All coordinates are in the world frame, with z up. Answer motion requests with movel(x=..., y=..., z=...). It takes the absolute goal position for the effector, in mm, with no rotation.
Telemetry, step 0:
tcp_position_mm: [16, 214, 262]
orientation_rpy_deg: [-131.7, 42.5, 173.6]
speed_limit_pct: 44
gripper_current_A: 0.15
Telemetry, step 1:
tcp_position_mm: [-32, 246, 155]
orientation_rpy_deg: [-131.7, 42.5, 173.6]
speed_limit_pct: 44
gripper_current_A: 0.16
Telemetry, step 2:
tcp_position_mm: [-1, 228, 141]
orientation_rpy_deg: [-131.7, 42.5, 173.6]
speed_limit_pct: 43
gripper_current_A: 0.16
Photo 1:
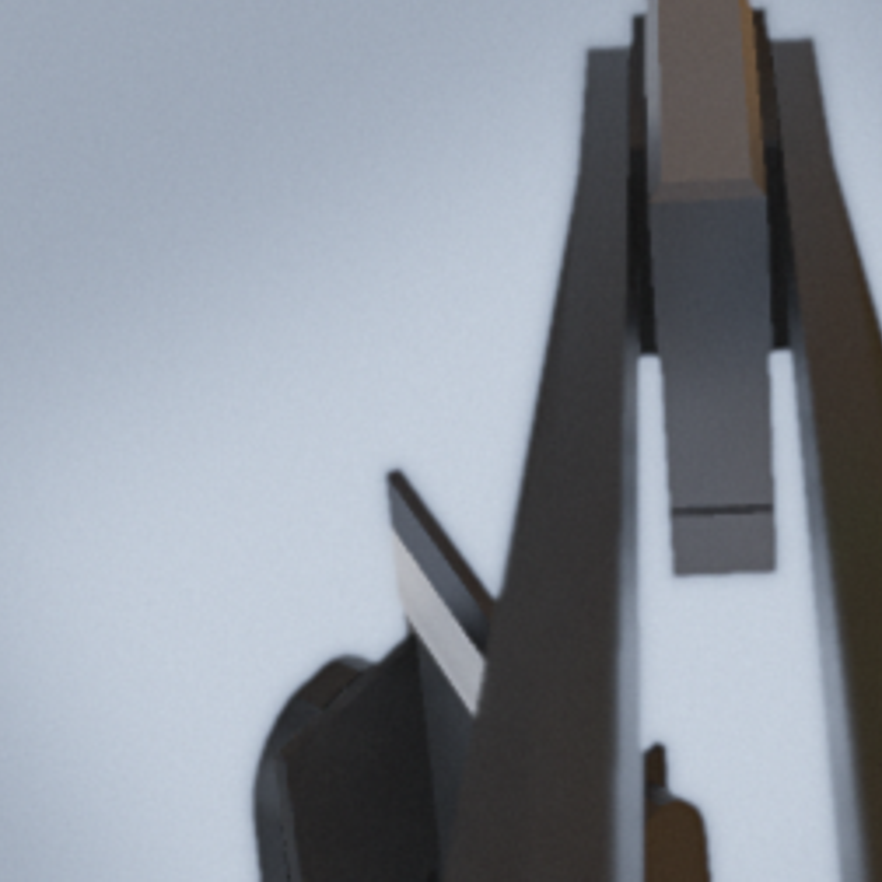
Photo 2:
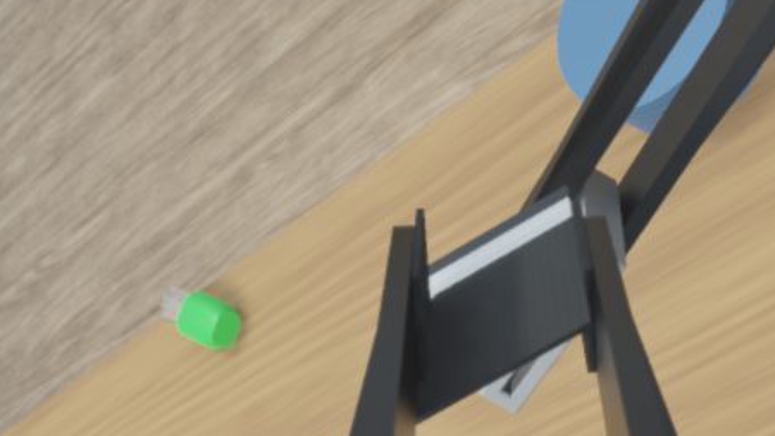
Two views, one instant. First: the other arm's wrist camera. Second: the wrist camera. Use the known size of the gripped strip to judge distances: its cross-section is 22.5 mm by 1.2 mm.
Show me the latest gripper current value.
0.16 A
